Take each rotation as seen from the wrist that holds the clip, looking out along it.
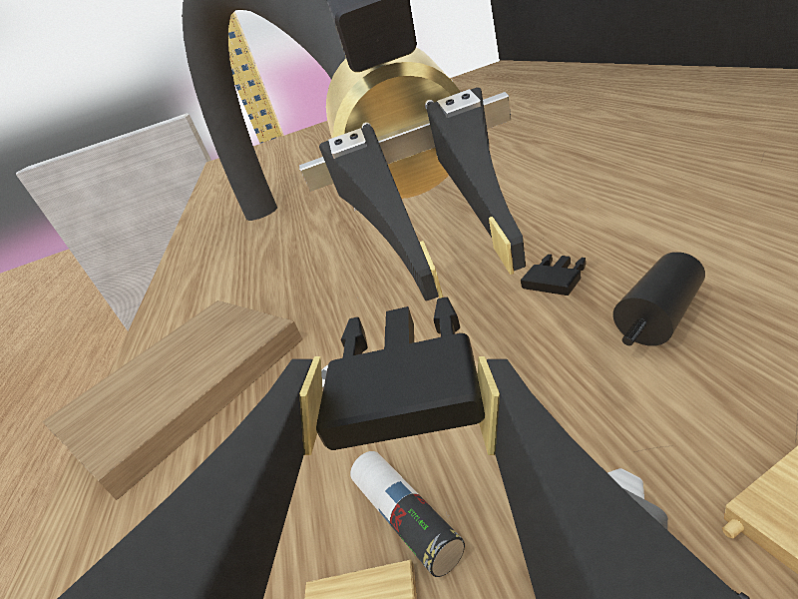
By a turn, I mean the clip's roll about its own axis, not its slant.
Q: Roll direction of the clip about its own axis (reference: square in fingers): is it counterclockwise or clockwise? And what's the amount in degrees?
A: 15.5° counterclockwise
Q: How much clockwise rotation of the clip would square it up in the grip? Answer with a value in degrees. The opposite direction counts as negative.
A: +15.5
